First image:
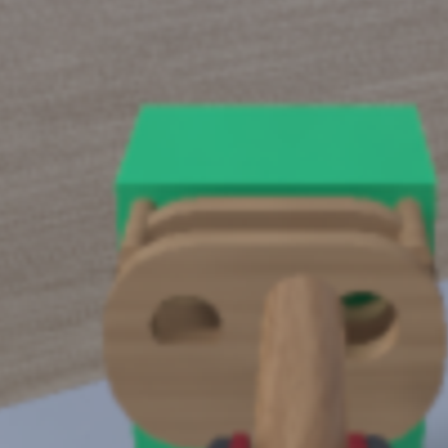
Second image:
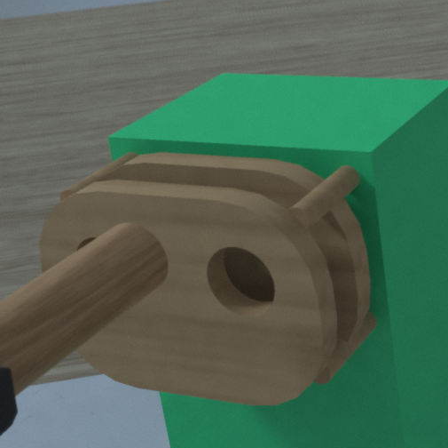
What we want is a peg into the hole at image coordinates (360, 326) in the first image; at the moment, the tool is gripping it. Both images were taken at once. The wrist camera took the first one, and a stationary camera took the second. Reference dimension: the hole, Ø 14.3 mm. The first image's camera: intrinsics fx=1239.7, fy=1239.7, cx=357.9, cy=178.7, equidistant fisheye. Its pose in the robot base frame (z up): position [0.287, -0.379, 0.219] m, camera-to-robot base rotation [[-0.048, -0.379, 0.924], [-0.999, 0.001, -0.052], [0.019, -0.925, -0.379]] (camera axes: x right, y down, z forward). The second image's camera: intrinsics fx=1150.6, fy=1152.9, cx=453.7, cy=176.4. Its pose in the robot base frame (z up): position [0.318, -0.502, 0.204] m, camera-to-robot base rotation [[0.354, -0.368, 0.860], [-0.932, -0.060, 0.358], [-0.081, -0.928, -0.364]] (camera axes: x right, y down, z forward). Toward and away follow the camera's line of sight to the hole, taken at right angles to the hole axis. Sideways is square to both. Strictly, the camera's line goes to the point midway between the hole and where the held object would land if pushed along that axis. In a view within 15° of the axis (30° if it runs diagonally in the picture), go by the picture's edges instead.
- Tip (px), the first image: [303, 310]
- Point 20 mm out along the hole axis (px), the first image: [366, 386]
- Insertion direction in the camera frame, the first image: [-0.05, -0.38, 0.92]
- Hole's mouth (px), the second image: [240, 282]
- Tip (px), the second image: [136, 256]
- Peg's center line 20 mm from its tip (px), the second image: [60, 311]
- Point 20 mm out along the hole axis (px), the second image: [180, 334]
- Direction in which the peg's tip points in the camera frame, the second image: [0.37, -0.37, 0.85]
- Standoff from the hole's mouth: 14.7 mm
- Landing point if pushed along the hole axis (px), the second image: [183, 222]
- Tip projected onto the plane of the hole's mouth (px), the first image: [302, 270]
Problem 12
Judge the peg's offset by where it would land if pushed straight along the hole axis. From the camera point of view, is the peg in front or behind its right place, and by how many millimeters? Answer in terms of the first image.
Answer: In front, 11.8 mm
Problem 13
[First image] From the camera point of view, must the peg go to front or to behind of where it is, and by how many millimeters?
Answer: To behind, 11.8 mm
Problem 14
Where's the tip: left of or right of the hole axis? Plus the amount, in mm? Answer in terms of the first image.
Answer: 9.4 mm left
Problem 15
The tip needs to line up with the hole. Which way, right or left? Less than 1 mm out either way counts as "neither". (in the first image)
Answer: Right
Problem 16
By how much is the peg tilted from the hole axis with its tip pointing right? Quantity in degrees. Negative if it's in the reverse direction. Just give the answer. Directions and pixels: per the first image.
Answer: 1
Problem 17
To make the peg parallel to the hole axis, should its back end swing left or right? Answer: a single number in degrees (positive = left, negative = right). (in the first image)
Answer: -1
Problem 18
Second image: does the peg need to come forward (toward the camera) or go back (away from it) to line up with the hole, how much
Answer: forward, 1.5 mm
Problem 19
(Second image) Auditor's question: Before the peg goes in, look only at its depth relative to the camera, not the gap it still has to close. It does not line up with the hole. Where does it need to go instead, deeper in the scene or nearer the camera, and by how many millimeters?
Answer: Nearer the camera, 1.5 mm
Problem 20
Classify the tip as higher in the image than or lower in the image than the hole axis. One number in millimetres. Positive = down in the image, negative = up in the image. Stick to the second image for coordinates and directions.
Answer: -15.0
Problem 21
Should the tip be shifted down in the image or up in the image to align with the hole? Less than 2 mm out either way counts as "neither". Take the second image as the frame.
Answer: Down
